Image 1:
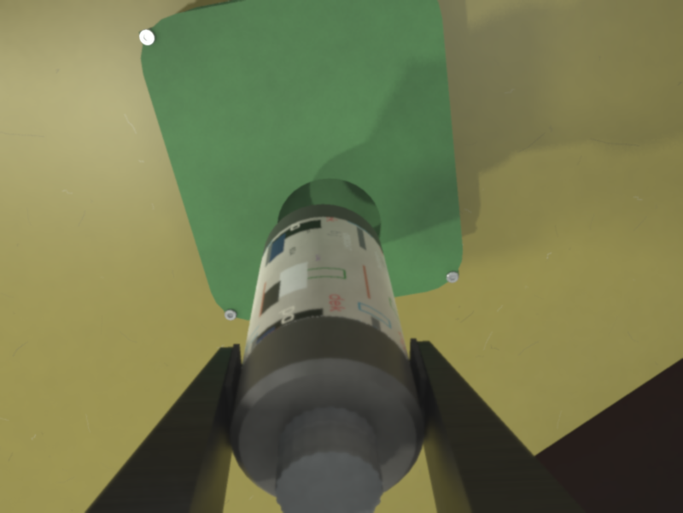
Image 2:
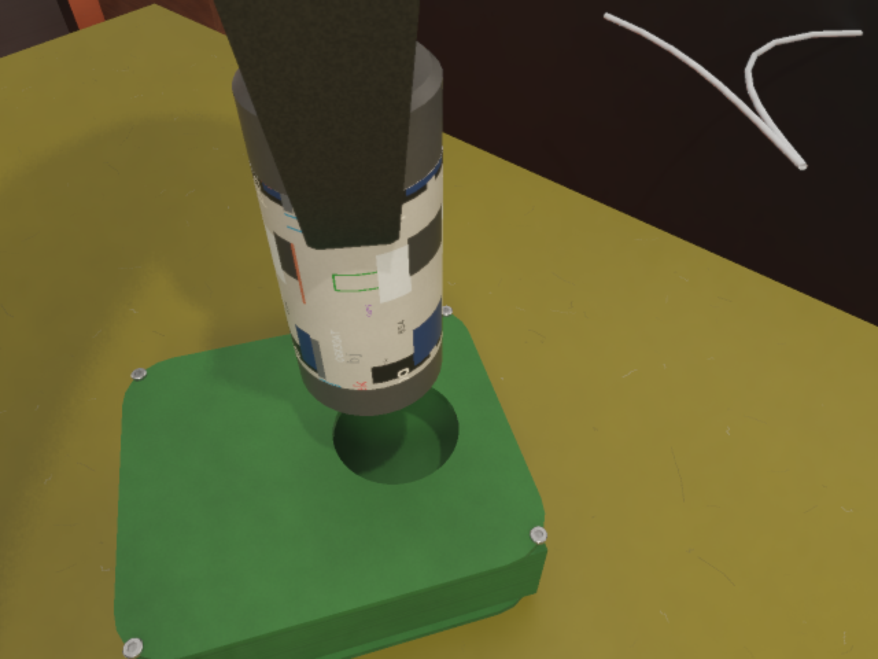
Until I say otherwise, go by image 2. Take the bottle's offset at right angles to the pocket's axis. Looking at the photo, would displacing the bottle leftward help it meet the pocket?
No

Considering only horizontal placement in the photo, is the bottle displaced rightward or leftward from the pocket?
It's displaced leftward.

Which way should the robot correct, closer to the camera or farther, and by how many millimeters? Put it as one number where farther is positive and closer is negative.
+2.7 mm

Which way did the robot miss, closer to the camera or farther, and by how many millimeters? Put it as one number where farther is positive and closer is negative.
-2.7 mm
